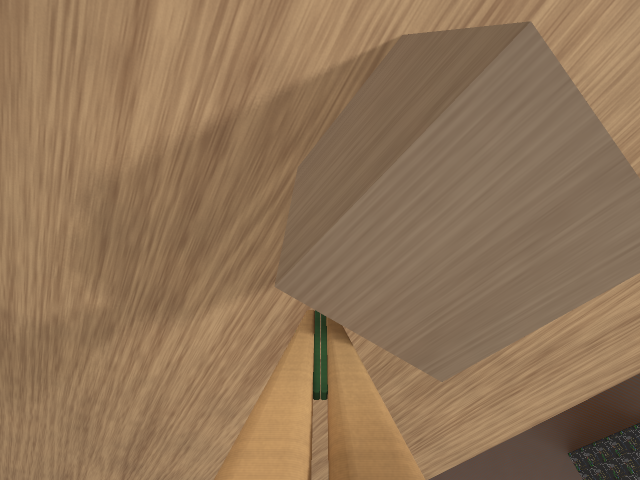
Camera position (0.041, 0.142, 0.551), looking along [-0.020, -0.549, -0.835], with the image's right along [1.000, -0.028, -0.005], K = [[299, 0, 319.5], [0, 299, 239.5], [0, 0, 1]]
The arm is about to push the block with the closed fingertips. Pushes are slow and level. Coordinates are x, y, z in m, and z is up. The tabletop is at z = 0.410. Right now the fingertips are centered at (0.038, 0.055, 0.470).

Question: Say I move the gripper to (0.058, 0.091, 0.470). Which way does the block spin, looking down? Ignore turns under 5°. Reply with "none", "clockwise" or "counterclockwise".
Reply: clockwise

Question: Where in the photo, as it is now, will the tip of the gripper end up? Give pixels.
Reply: (380, 232)

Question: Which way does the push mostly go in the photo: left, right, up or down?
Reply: up

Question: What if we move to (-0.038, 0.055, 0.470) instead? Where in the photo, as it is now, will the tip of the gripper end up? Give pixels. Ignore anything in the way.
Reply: (126, 316)

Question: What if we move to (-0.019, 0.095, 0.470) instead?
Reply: (136, 225)

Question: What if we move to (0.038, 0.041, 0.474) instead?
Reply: (321, 344)

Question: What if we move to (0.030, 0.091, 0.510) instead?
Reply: (273, 338)
